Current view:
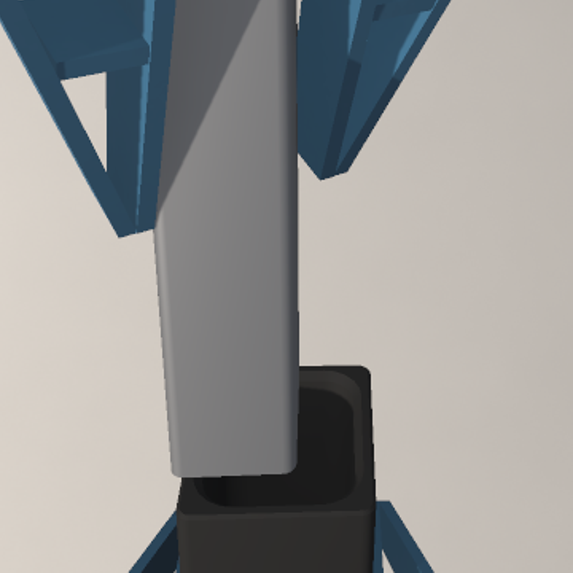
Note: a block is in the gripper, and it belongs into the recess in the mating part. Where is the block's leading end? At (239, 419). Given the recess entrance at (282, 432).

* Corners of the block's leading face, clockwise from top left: (188, 372), (299, 369), (296, 473), (169, 478)
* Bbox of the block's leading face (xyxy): [169, 369, 299, 478]
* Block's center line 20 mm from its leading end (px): (233, 263)
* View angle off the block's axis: 48°
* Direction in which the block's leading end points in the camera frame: [-0.05, 0.91, 0.41]
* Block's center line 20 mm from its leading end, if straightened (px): (234, 263)
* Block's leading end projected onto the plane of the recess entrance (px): (242, 528)

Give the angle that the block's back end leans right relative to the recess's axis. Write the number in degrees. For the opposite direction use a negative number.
0

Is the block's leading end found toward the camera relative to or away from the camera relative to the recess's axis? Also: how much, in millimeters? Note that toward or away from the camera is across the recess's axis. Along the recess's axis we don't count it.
14.8 mm toward

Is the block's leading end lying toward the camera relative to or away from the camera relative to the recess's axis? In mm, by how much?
14.8 mm toward

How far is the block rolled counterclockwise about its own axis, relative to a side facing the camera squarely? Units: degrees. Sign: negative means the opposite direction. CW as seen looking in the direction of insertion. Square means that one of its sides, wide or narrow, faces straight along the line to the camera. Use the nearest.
-6

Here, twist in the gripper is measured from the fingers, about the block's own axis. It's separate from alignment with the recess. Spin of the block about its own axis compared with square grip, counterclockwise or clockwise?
Clockwise

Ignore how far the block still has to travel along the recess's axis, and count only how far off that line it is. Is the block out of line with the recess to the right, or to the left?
left

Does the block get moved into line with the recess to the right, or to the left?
right
